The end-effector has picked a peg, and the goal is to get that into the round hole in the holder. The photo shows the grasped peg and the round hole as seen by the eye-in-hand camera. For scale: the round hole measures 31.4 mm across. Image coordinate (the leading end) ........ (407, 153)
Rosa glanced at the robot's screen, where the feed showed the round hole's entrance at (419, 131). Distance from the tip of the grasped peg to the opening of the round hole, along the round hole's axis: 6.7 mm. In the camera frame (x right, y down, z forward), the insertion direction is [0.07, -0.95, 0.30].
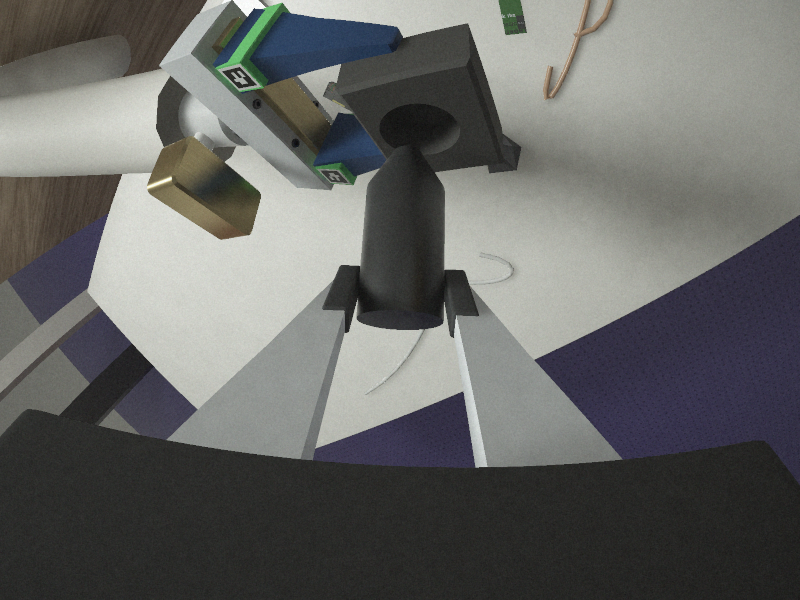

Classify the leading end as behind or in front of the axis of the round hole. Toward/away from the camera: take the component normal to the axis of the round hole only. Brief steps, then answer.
Leading end at (407, 153), round hole at (419, 131)
Gap along the axis ≈ 6.7 mm
Pushed straight in, it lands at (408, 140)
Its miss has a component of 10.4 px away from the viewer
Scale that way ≈ 1.58 px/mm
Offset = 10.4 / 1.58 = 6.6 mm
Answer: Behind
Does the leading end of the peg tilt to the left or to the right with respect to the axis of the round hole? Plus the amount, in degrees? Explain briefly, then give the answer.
Leading end at (407, 153)
50 mm back along its center line: (402, 272)
If it were straight, that would be at (398, 270)
The difference has a component of 4.0 px to the right
At about 2.91 px/mm, that's 4.0 / 2.91 = 1.4 mm
Its tail end leans asin(1.4 / 50) = 2° that way, so its leading end points to the left
Answer: Left, 2°
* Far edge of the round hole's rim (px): (417, 154)
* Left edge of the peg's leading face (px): (393, 152)
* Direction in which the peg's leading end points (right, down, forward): [0.04, -0.96, 0.27]
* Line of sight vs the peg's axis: 54°
